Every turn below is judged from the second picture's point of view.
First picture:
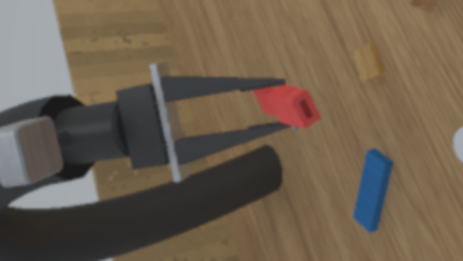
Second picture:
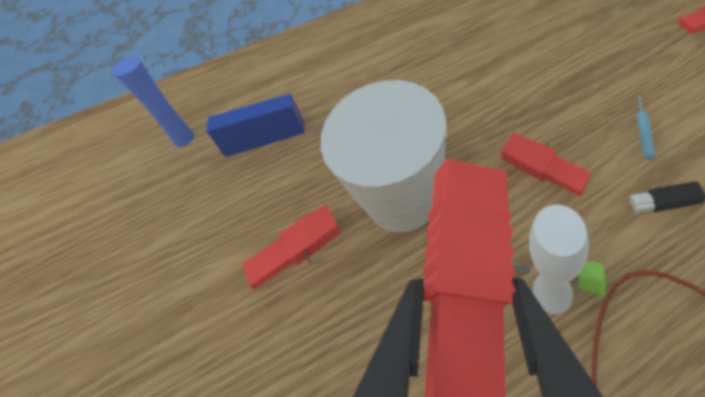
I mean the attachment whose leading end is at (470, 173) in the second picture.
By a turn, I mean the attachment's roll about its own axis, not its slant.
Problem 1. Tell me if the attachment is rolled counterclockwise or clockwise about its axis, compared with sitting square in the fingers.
Clockwise
